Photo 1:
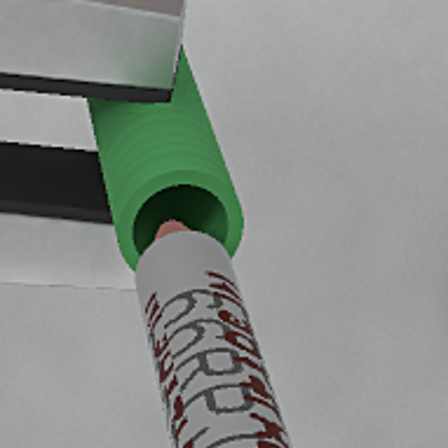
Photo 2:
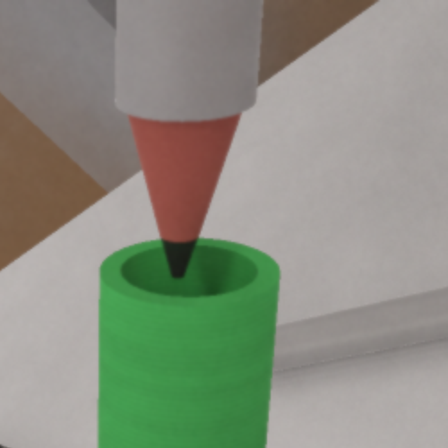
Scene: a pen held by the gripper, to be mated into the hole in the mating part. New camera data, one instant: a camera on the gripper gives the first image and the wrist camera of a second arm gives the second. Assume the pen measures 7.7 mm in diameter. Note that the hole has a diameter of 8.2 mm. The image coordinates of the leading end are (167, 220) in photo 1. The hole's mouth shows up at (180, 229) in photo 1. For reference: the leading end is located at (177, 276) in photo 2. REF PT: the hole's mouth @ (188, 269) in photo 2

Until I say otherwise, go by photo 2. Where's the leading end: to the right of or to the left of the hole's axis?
left
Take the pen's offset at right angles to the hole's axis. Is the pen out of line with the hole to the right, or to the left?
left
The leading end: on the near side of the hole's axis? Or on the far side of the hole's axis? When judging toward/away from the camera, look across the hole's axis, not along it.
near side
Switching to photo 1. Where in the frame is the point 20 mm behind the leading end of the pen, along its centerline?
(198, 330)
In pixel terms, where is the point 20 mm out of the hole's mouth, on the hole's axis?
(212, 340)
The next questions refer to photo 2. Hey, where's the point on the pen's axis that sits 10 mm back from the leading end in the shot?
(184, 111)
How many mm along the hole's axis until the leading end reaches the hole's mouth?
0.1 mm
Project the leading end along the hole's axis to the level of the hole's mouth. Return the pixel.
(177, 278)
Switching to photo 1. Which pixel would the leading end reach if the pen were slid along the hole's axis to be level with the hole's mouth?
(167, 219)
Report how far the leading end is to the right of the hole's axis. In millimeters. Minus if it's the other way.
-0.8
